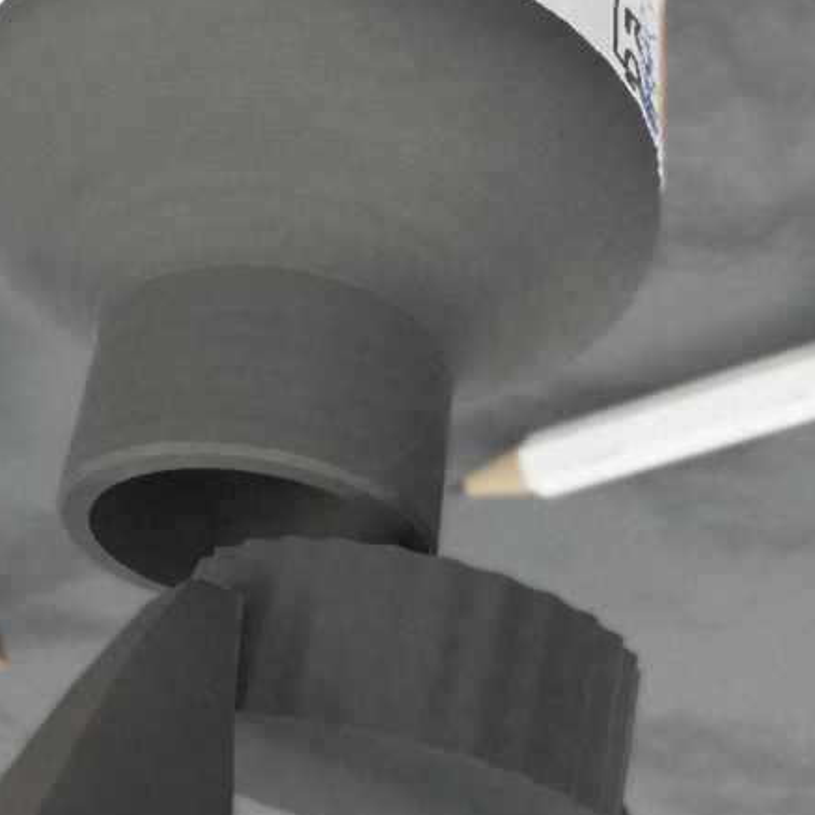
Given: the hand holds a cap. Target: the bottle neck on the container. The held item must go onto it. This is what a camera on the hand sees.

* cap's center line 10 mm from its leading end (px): (384, 765)
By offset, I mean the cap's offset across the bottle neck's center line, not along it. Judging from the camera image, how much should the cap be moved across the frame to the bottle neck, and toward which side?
13.2 mm toward the left
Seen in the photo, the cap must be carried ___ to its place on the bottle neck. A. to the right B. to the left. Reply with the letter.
B
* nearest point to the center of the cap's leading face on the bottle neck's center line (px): (238, 586)
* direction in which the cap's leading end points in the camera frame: [0.21, -0.83, 0.51]
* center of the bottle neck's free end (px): (245, 544)
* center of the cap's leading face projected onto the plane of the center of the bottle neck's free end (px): (417, 589)
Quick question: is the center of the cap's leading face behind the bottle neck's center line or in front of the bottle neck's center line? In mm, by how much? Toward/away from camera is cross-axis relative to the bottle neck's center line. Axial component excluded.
4.0 mm behind
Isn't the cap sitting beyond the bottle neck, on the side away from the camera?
Yes
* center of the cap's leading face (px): (413, 631)
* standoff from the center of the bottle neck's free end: 3.4 mm
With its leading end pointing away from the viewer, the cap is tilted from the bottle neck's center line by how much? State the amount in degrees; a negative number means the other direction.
-5
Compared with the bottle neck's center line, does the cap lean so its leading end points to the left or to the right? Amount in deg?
6° right
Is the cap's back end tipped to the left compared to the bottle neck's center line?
yes
